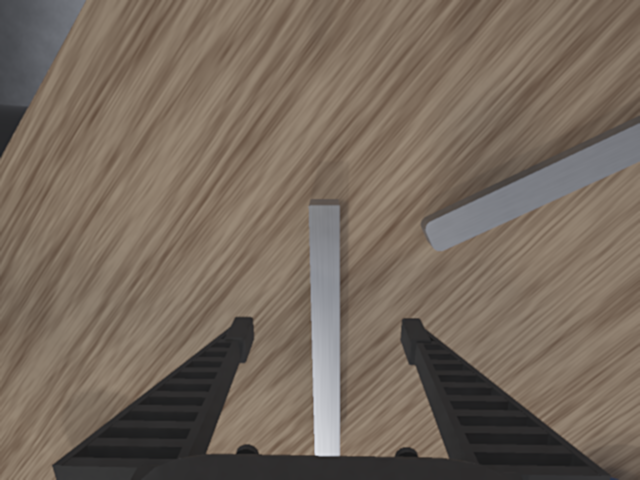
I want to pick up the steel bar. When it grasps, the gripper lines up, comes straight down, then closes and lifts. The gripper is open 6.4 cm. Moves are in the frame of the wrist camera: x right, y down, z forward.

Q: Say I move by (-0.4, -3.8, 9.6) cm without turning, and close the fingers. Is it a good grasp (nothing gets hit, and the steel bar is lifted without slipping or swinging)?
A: No.

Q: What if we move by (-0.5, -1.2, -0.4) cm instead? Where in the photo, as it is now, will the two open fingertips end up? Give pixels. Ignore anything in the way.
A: (241, 302) and (392, 303)

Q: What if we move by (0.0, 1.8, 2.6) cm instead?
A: (263, 350) and (388, 351)
